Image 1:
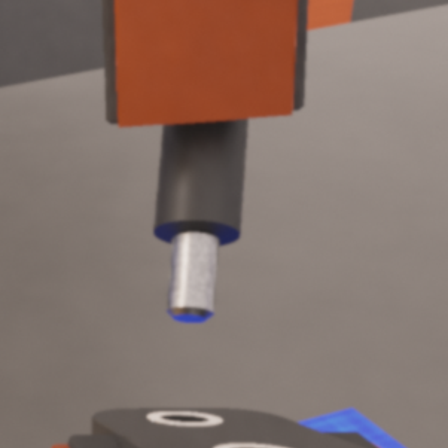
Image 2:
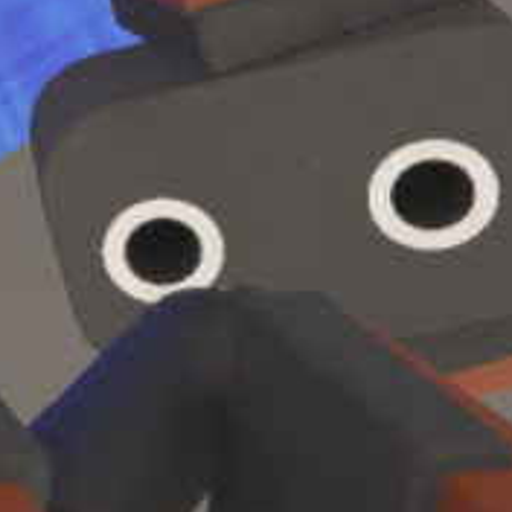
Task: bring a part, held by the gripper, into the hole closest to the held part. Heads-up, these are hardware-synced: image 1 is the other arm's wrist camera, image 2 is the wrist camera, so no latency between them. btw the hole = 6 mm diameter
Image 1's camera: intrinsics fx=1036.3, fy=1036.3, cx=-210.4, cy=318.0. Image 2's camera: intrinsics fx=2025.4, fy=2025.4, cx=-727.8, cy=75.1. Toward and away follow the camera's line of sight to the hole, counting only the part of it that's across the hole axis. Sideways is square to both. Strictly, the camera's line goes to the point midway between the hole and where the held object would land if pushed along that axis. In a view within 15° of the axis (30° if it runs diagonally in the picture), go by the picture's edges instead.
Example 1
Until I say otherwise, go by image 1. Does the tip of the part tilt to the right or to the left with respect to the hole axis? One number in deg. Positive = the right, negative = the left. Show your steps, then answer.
Tip at (189, 319)
20 mm back along its center line: (201, 167)
If it were straight, that would be at (194, 154)
The difference has a component of 8.2 px to the right
At about 8.68 px/mm, that's 8.2 / 8.68 = 0.9 mm
Its tail end leans asin(0.9 / 20) = 3° that way, so its tip points to the left
=> -3
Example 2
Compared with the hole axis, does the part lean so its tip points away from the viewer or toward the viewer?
toward
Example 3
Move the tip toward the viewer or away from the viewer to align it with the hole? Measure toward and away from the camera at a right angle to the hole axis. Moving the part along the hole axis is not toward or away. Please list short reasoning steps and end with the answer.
Image 1: tip at (189, 319), hole at (184, 418)
Image 2: tip at (241, 316), hole at (162, 251)
Let g be the gap along the axis, d the offset away from image 1's camera, and s the offset to the right in image 1
s ≈ 0.3 mm
In image 1 it looks 12.2 mm out along the axis: 0.98 g + 0.18 d = 12.2
In image 2 it looks 3.7 mm across the axis (right is positive): -0.9 d + 0.43 s = 3.7
Solving: g = 13.2 mm, d = -4.0 mm
=> away
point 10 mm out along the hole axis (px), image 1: (186, 340)
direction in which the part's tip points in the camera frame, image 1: [-0.16, 0.96, -0.22]
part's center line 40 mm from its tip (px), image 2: (92, 490)
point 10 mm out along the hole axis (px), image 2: (178, 296)
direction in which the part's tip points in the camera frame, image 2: [0.60, -0.17, 0.78]
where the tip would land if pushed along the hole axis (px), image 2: (216, 255)
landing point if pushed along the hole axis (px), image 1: (186, 424)
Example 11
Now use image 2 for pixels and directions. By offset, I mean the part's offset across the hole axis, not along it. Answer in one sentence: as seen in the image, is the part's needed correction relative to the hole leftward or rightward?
Its needed correction is leftward.
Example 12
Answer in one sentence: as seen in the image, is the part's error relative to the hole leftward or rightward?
Its error is rightward.
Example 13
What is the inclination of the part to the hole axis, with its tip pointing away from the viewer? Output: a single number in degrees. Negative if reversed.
12
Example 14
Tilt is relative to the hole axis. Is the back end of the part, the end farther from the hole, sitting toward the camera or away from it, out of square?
Toward the camera
